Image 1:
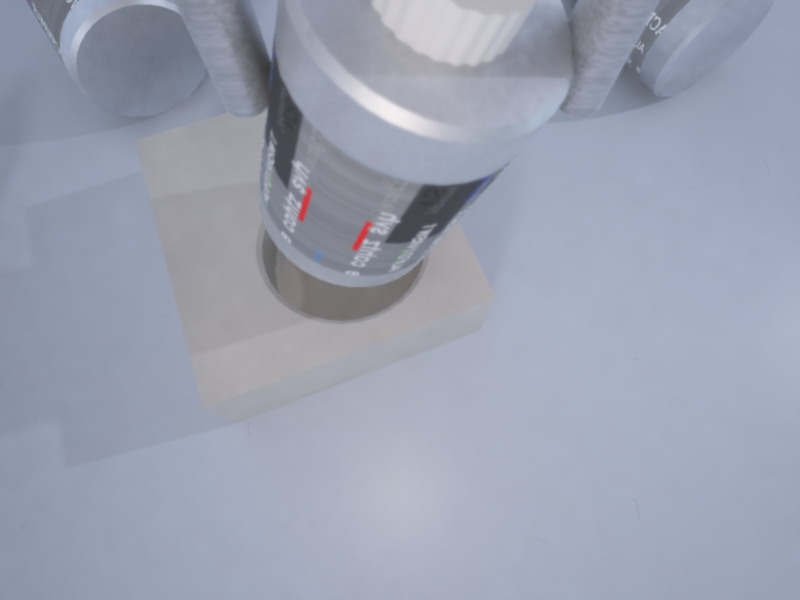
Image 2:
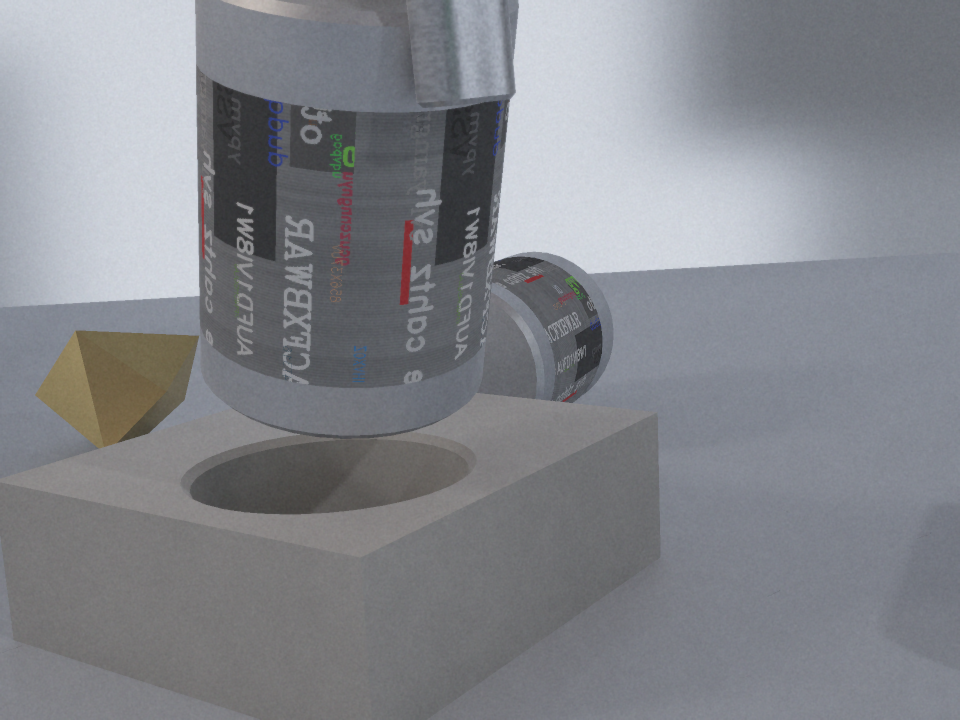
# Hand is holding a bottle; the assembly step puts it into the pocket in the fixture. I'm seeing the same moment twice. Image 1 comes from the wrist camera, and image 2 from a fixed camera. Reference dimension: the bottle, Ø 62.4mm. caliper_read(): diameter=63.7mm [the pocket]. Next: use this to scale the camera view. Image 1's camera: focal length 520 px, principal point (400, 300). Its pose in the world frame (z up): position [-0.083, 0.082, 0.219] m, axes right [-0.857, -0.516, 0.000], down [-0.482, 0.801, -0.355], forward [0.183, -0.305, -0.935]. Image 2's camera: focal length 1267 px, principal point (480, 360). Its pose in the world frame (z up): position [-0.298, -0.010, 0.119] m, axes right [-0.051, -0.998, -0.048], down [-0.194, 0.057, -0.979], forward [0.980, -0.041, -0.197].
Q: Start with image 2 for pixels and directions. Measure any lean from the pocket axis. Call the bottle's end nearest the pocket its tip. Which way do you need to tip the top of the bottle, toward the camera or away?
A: away
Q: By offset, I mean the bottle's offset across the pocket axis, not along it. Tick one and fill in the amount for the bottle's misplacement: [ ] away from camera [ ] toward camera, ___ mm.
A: Toward camera, 3 mm
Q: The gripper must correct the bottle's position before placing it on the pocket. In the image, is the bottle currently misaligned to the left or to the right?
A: To the right
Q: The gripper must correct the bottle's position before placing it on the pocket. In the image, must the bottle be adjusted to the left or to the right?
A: To the left
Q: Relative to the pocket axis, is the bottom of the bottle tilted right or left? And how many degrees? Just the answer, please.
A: 5.6° left
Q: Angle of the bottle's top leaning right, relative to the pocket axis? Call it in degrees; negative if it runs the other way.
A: 5.6
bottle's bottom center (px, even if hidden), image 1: (350, 204)
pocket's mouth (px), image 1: (343, 241)
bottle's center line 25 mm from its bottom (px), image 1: (368, 165)
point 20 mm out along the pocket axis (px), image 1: (337, 214)
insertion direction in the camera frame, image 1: [0.00, 0.36, 0.93]
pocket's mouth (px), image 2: (330, 467)
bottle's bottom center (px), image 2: (343, 371)
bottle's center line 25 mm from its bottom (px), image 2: (347, 269)
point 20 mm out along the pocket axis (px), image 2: (324, 382)
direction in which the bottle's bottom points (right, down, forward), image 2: [-0.09, 0.89, 0.45]
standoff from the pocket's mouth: 23 mm
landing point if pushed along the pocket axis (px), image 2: (350, 469)
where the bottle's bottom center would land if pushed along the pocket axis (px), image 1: (356, 235)
